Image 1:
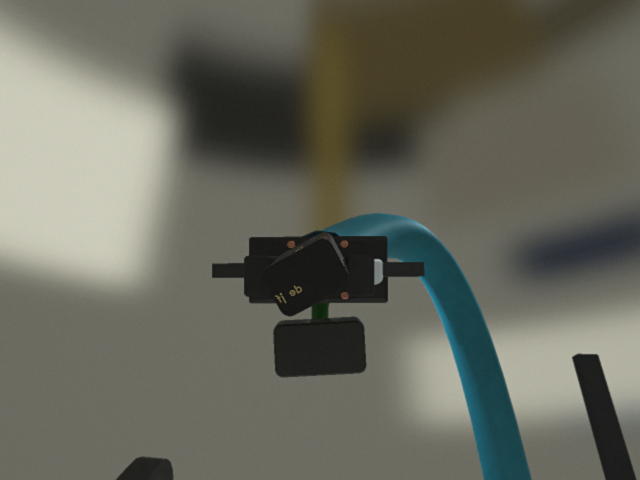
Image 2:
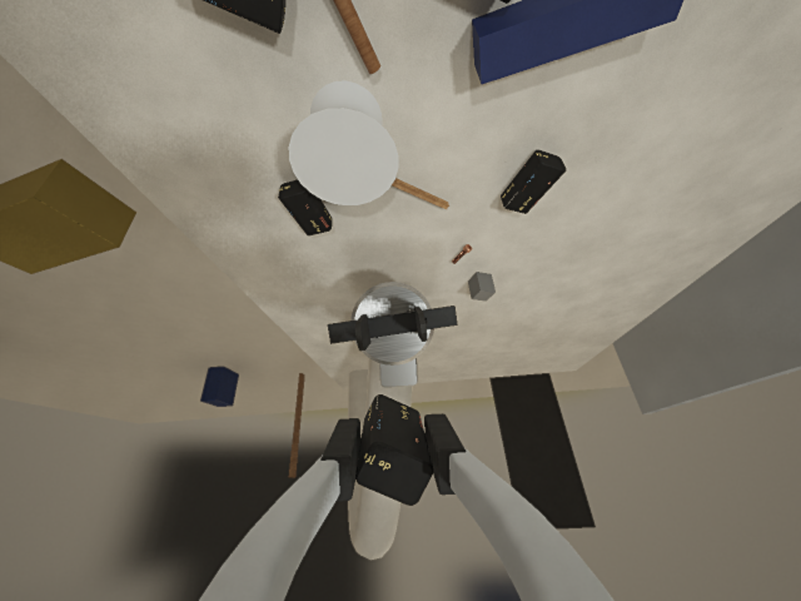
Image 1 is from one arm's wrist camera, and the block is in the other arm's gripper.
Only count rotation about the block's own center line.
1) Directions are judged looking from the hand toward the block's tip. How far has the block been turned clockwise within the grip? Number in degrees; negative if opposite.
28
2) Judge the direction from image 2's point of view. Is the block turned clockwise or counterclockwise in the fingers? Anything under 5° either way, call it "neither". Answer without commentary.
clockwise
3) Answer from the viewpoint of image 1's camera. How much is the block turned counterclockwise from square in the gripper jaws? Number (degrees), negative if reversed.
28
